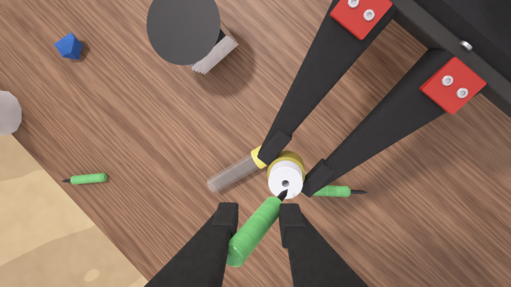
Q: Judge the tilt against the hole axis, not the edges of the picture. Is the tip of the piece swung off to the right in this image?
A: Yes.
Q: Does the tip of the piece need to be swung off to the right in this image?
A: No.
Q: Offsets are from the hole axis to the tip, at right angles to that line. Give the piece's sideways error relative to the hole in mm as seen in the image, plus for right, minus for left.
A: +1.1 mm
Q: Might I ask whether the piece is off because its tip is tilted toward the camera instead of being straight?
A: Yes
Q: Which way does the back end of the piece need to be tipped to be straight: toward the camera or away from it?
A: The back end needs to be tipped toward the camera.
